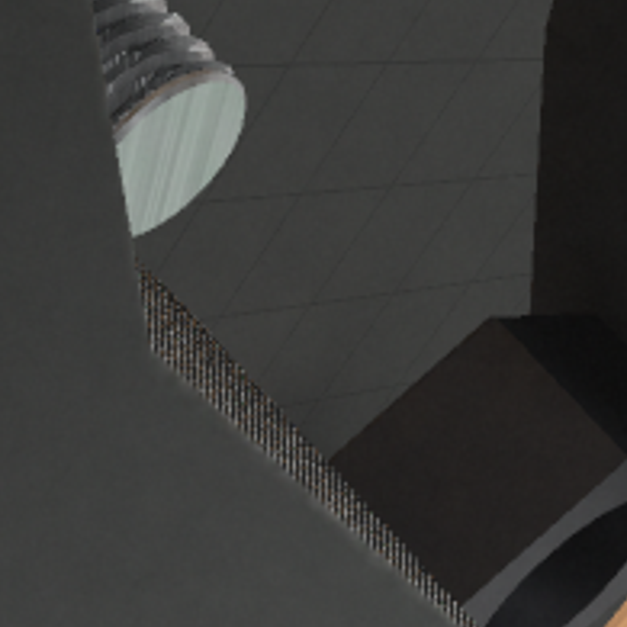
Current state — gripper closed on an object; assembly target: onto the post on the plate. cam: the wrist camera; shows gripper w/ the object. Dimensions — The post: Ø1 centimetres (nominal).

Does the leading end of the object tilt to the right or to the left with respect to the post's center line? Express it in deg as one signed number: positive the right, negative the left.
0.0
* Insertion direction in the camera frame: [-0.65, -0.73, 0.19]
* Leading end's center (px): (433, 449)
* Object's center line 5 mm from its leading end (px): (508, 530)
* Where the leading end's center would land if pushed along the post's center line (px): (166, 162)
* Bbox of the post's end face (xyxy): [82, 77, 248, 243]
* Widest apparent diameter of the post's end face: 216 px
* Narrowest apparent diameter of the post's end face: 98 px
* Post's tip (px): (166, 162)
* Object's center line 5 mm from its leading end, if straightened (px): (508, 530)
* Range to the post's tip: 13.5 cm
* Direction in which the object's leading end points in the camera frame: [-0.65, -0.73, 0.19]
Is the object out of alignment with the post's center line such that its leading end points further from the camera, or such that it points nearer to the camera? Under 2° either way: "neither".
neither
